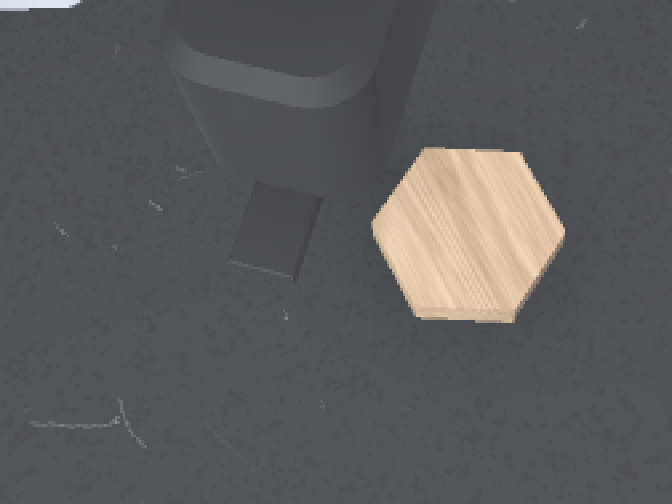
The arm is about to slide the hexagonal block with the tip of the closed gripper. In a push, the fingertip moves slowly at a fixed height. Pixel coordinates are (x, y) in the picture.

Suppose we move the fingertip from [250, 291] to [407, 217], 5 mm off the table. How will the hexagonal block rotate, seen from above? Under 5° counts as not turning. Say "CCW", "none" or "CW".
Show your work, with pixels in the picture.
In the picture, it goes mostly right.
The center of mass is at [468, 234].
The push's line passes above the center of mass.
Pushing right, above the center of mass, turns it clockwise.
Answer: CW
